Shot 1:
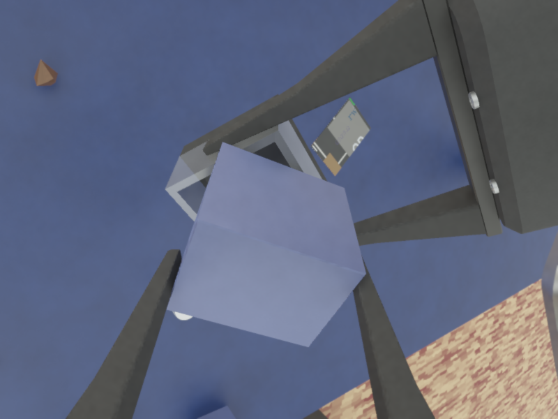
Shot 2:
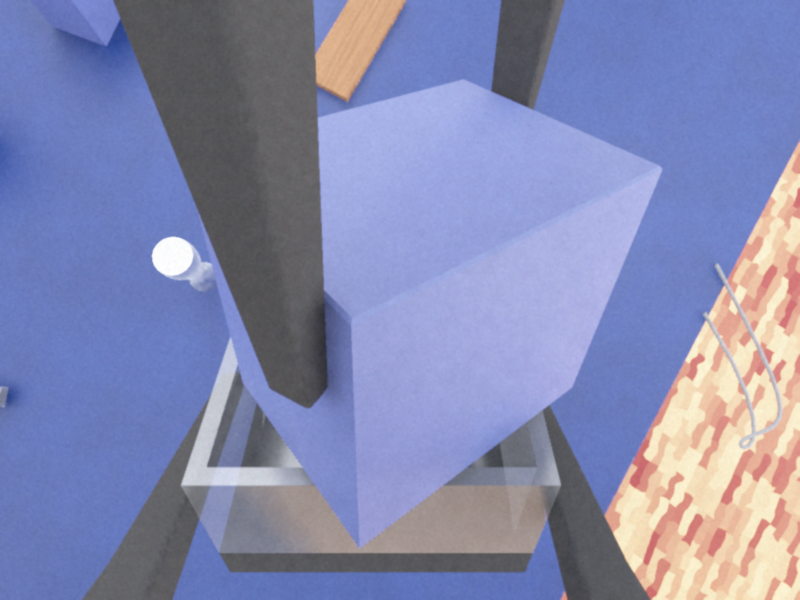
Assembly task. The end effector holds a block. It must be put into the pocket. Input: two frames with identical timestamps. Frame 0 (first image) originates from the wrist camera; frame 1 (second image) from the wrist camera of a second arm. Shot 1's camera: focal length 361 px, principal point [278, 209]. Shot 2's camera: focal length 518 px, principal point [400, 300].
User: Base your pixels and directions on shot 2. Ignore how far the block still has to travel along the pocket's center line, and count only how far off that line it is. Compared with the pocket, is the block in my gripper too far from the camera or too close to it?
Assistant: It's too close to the camera.
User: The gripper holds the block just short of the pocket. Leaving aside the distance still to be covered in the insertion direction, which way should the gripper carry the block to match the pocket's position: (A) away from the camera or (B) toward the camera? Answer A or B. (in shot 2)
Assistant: A
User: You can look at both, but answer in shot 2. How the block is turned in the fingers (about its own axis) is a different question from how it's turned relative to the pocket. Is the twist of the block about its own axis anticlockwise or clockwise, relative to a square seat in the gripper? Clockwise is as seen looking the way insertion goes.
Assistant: Clockwise
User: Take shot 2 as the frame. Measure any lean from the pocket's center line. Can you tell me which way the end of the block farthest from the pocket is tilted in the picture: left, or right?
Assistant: Right
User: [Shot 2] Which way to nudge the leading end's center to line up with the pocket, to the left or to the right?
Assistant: Left
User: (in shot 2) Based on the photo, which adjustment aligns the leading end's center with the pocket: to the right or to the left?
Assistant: Left
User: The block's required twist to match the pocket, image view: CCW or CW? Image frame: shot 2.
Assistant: CW
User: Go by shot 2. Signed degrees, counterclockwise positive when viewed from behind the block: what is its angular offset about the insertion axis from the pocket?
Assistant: +38
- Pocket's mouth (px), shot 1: [261, 218]
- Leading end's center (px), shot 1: [267, 204]
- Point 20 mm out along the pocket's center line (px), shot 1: [259, 252]
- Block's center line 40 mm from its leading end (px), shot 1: [261, 279]
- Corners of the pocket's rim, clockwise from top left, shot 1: [176, 191], [274, 141], [337, 242], [251, 276]
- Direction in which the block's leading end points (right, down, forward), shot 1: [0.01, -0.58, 0.82]
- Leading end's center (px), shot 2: [408, 386]
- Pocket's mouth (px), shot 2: [376, 366]
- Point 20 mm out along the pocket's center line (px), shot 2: [372, 289]
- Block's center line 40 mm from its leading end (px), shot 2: [423, 197]
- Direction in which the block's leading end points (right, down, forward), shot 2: [-0.04, 0.74, 0.67]
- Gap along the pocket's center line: 1.9 mm
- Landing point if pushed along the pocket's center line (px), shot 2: [408, 392]
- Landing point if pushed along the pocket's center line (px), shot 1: [267, 201]
